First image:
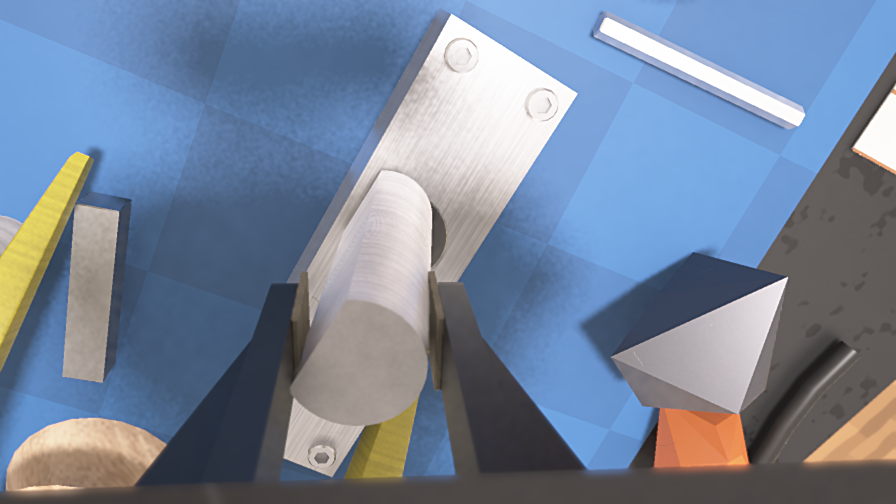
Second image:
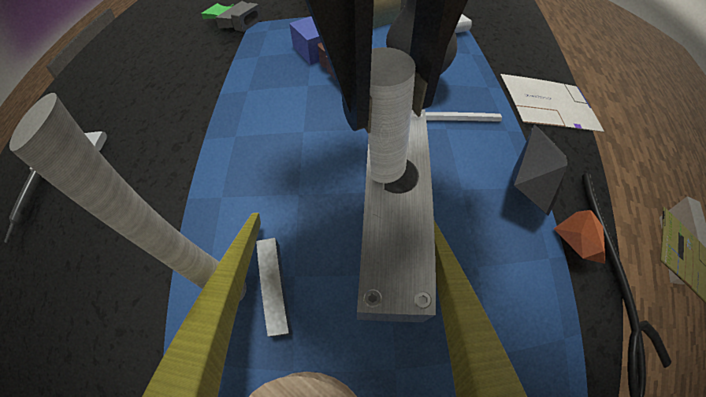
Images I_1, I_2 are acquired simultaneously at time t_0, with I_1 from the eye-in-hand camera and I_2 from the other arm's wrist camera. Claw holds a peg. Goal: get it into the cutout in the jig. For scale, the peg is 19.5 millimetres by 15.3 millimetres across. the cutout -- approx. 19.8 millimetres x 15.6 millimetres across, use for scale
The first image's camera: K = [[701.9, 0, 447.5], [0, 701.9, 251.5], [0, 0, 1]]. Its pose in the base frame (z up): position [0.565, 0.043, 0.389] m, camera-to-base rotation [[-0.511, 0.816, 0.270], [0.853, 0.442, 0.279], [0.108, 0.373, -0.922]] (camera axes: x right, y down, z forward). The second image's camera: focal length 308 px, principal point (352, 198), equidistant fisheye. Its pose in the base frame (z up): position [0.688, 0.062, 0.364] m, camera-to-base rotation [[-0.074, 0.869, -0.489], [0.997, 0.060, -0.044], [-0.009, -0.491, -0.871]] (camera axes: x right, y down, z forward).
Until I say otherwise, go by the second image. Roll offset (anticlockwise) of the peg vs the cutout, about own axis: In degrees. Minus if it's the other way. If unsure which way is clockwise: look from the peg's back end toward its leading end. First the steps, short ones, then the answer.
Across its leading end, its midline runs from (368, 163) to (401, 165)
Matched to the cutout, that would run from (368, 164) to (401, 164)
So it's rolled about 2° clockwise
So: -2

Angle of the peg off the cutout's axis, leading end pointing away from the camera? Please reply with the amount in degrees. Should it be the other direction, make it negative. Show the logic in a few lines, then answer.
If it were straight, the peg would be seen about 36° from end-on
It's seen about 32° from end-on
Its back end leans 36 - 32 = 4° nearer to the camera, so its leading end points further from the camera
So: +4

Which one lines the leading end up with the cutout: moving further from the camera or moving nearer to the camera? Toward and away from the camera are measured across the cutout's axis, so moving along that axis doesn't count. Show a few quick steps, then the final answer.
The second image: leading end at (384, 164), cutout at (396, 174)
The first image: leading end at (385, 215), cutout at (400, 238)
Let g be the gap along the axis, d the offset away from the second image's camera, and s the offset to the right in the second image
s ≈ -6.2 mm
In the second image it looks 3.4 mm out along the axis: 0.57 g + 0.82 d + 0.03 s = 3.4
In the first image it looks -5.0 mm out along the axis: 0.36 g - 0.68 d + 0.64 s = -5.0
Solving: g = 2.3 mm, d = 2.8 mm
So: nearer

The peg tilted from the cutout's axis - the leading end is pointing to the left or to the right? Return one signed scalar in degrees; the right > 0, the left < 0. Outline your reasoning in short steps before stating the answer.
Leading end at (384, 164)
50 mm back along its center line: (384, 83)
If it were straight, that would be at (395, 78)
The difference has a component of 10.1 px to the left
At about 3.03 px/mm, that's 10.1 / 3.03 = 3.3 mm
Its back end leans asin(3.3 / 50) = 4° that way, so its leading end points to the right
So: +4
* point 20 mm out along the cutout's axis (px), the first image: (405, 275)
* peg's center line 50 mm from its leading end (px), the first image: (360, 335)
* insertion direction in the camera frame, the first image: [-0.11, -0.37, 0.92]
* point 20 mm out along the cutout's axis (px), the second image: (402, 147)
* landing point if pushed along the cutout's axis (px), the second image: (384, 167)
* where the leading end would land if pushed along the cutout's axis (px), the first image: (384, 212)

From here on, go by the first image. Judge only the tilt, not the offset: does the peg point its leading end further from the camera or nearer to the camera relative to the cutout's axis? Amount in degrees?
nearer, 1 degree

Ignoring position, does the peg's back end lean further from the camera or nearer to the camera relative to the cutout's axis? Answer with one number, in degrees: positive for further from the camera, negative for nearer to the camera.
+1
